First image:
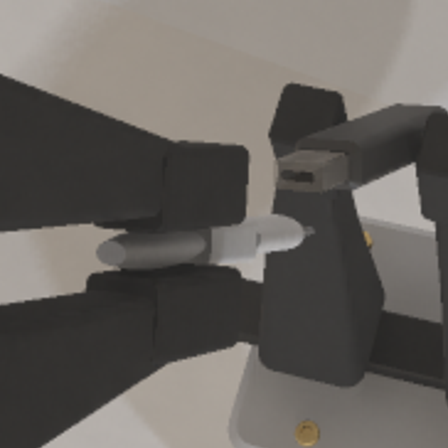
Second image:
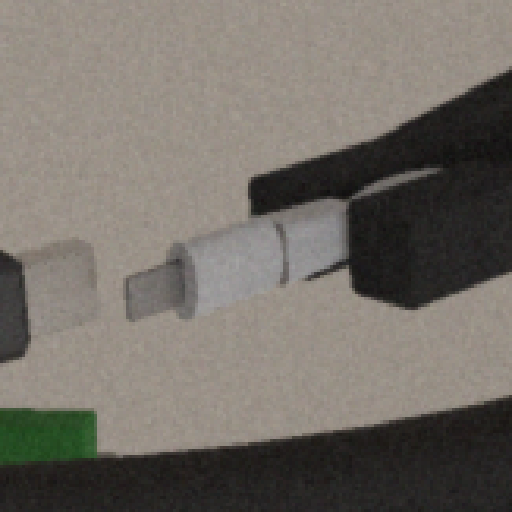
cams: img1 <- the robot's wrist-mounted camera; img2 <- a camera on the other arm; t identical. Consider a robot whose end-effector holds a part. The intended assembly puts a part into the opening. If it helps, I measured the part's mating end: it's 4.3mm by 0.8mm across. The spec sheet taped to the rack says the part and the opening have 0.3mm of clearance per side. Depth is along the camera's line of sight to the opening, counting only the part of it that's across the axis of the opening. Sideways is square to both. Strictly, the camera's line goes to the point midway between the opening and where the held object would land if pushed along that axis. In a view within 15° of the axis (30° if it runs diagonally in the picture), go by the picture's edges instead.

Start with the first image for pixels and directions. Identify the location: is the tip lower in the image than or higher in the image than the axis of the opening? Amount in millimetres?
6.5 mm lower
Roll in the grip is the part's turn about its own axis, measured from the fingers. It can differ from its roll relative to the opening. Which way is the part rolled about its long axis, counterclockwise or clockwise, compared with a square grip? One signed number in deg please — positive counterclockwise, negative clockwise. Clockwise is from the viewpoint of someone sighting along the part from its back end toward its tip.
0
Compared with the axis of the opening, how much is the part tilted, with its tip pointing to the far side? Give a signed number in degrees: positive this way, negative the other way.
+5
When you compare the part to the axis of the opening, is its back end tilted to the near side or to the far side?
Near side
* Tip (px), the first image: (300, 229)
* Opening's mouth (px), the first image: (297, 176)
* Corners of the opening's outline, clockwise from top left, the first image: (281, 169), (313, 172), (314, 183), (281, 180)
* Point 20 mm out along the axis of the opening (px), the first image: (219, 208)
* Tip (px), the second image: (127, 300)
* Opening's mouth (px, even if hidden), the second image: (87, 278)
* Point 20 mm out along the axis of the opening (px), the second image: (261, 230)
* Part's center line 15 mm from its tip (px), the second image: (245, 259)
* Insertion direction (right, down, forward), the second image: [-0.88, 0.20, -0.44]
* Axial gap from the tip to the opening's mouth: 0.3 mm
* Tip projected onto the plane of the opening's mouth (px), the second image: (125, 300)
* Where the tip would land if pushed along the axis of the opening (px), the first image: (301, 228)
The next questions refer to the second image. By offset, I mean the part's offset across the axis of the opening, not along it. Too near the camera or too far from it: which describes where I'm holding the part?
Too near the camera.
